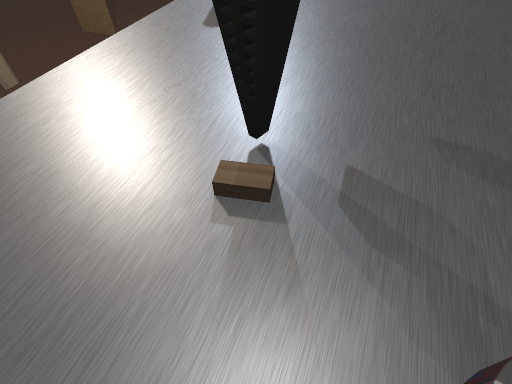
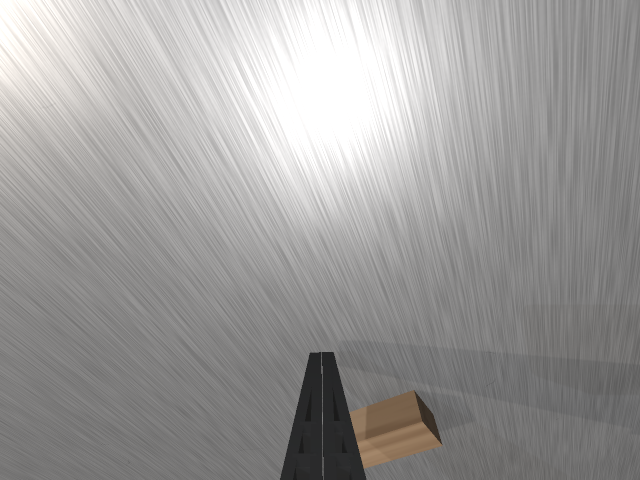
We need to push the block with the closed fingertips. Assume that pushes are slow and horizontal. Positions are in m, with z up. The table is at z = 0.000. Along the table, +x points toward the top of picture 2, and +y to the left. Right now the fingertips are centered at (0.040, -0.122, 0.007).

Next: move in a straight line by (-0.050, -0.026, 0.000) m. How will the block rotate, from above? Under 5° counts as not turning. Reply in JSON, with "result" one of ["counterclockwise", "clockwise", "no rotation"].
{"result": "counterclockwise"}

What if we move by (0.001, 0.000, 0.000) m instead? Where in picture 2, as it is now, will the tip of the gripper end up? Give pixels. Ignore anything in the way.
(321, 363)
